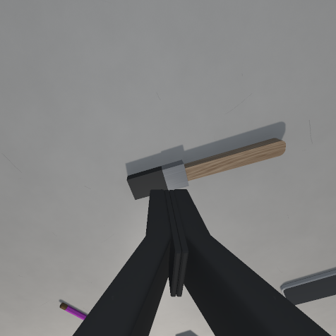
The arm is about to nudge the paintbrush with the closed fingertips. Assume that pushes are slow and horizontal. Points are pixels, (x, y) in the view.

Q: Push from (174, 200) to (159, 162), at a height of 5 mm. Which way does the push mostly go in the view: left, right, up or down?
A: up

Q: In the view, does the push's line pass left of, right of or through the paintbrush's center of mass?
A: Left of it

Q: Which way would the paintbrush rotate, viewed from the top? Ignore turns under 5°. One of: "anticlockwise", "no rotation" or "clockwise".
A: clockwise
